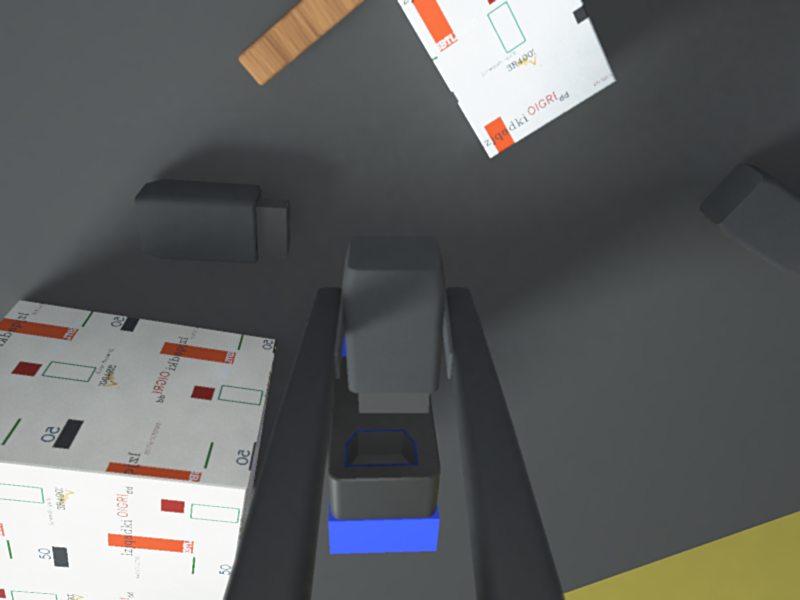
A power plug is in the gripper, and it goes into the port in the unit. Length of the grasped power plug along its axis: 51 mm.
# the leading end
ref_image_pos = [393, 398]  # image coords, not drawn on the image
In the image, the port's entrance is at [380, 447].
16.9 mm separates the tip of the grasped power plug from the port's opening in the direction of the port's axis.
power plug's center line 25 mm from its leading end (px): [393, 333]
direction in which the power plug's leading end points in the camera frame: [0.00, 0.81, 0.59]
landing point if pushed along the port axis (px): [392, 437]
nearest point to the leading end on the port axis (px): [381, 407]
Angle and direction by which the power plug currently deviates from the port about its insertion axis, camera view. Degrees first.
3° clockwise
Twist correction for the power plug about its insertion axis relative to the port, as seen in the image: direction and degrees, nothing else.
counterclockwise 3°
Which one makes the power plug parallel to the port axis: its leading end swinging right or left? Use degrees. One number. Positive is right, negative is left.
-1
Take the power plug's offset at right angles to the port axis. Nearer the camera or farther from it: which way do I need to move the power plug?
Nearer the camera.
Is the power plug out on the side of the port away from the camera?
Yes
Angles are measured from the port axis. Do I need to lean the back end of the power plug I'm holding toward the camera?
No.
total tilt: 3°
